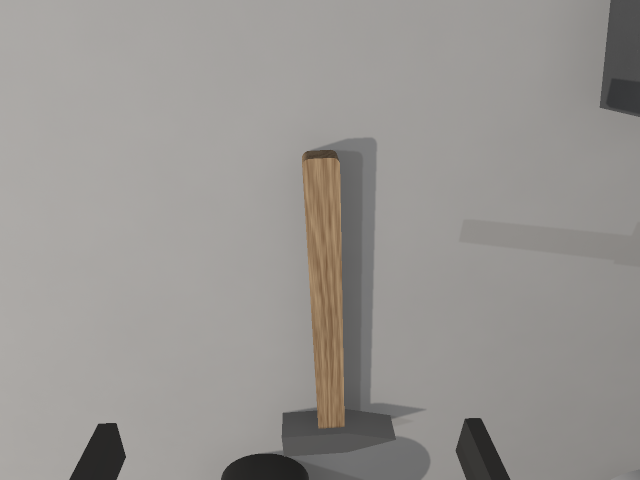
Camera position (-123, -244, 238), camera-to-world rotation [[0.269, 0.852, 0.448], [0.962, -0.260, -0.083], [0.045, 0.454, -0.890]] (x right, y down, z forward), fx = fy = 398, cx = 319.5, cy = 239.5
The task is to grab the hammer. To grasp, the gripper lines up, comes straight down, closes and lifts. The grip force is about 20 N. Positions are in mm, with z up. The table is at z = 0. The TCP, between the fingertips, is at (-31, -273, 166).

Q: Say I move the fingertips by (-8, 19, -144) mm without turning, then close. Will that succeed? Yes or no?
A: No

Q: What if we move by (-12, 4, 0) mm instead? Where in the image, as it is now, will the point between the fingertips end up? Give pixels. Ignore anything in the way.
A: (296, 403)

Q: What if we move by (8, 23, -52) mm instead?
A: (357, 317)

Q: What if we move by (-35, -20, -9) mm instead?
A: (178, 336)
